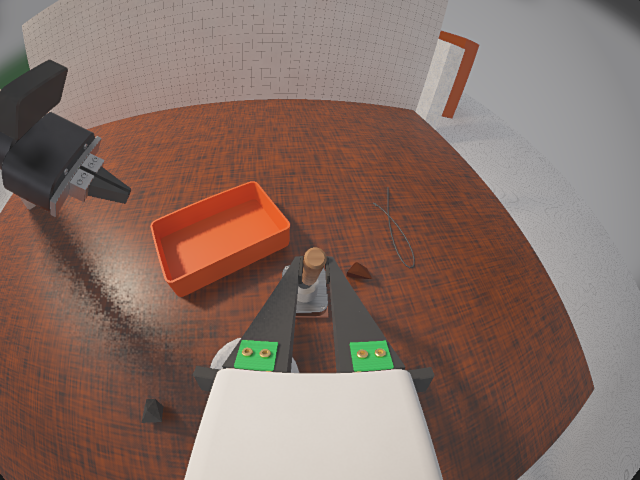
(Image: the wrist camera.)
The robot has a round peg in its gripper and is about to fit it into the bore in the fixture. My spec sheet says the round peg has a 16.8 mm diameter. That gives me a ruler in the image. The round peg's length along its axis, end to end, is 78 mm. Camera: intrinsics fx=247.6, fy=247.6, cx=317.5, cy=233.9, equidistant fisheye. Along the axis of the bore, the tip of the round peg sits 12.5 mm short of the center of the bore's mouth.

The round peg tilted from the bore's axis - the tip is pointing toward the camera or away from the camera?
Away
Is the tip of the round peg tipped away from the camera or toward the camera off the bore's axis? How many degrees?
Away, 18°
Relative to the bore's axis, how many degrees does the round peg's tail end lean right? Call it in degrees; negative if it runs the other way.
3
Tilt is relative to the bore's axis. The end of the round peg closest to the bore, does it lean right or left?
It leans left.
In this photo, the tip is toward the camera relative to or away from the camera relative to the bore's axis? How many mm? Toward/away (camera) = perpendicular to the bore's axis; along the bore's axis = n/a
Toward, 1.5 mm
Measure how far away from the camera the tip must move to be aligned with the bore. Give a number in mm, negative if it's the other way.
1.5
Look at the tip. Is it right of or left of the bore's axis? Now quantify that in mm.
Right, 4.5 mm
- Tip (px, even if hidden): (309, 277)
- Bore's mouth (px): (304, 282)
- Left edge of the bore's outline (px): (296, 282)
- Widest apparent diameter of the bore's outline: 16 px
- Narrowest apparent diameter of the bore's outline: 14 px
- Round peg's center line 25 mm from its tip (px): (310, 272)
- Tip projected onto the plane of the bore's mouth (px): (308, 283)
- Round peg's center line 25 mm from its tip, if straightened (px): (309, 264)
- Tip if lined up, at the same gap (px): (304, 276)
